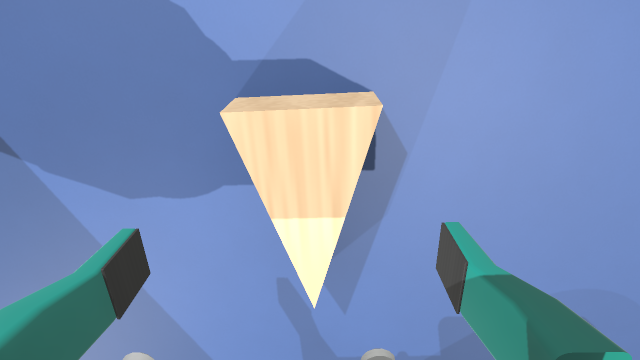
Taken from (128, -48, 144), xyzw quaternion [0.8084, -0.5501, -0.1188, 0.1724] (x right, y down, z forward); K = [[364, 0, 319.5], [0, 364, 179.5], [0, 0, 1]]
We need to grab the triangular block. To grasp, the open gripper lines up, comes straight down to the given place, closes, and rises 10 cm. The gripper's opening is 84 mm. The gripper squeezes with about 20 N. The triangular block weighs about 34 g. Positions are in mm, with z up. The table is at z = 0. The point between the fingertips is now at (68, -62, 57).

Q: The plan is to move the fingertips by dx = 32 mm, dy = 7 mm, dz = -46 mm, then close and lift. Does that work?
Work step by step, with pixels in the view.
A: Open fingertips: (196, 103) and (426, 97)
Their height above the table: 11 mm
Way in: clear.
The fingers overlap it by 14 mm from their tips.
Width at the pads: 53 mm
Once gripped, the pads press on it head-on.
Weight: about 34 g
Center of mass: (307, 174), 27 mm horizontally from the middle of where it's gripped
The pads can hold that.
Answer: Yes.

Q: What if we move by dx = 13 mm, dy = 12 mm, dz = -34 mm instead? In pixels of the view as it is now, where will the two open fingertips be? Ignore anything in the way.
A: (161, 157) and (398, 151)

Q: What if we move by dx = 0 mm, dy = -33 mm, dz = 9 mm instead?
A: (249, 305) and (551, 300)

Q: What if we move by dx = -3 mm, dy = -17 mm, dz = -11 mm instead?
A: (212, 254) and (472, 249)
